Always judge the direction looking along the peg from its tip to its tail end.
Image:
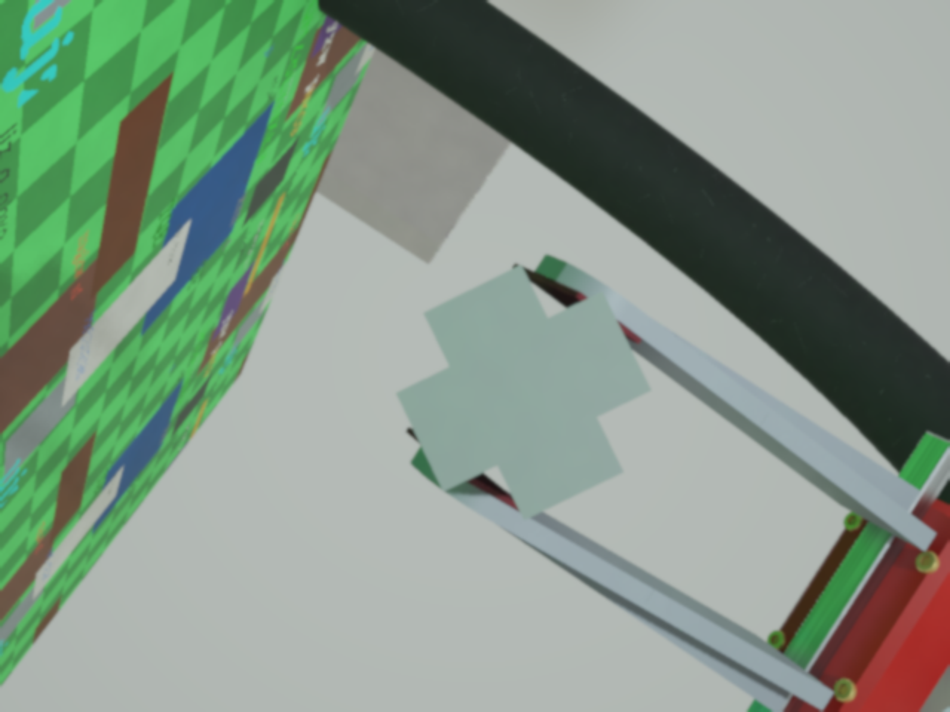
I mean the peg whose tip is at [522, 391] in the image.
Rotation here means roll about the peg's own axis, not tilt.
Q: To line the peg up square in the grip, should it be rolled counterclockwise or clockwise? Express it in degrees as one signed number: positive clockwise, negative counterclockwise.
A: -31
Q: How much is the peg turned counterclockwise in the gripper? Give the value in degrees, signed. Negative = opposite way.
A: -31
